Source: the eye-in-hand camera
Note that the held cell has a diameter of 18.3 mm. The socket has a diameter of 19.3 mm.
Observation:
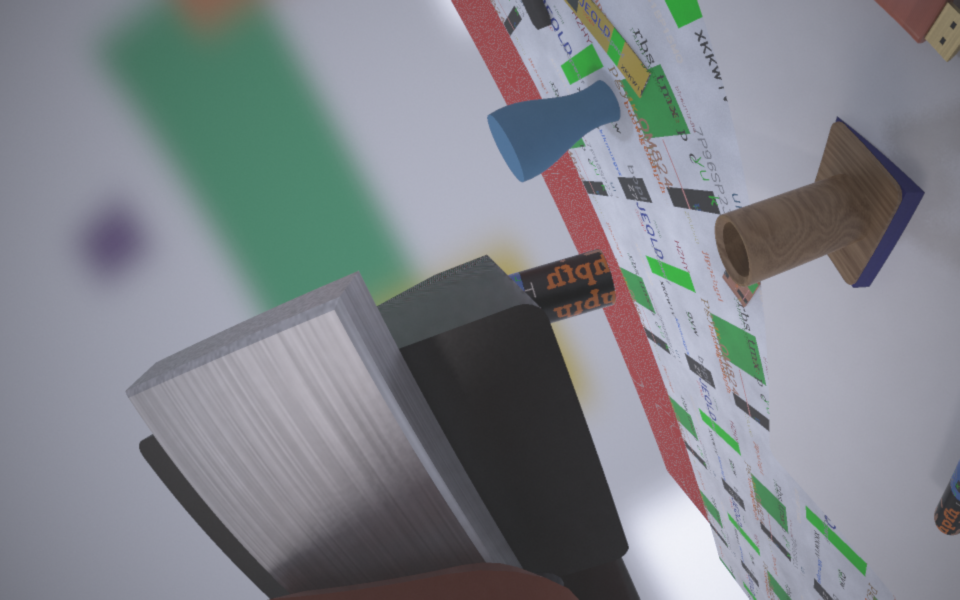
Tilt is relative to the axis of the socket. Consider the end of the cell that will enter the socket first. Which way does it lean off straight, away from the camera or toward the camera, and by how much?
Away from the camera, 2°

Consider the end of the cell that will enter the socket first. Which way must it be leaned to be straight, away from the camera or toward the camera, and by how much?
Toward the camera, 2°

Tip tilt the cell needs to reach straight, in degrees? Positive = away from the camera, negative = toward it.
-2°

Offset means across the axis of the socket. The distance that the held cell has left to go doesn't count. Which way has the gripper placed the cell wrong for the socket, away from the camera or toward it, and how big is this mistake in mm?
Toward the camera, 3 mm.

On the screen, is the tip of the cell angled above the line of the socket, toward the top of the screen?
No

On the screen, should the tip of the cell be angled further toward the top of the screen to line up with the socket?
Yes

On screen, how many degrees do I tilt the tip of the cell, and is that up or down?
3°, up

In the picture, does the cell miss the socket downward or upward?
It misses upward in the picture.

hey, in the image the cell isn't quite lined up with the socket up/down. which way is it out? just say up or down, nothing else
up

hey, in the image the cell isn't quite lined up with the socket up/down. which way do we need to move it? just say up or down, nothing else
down
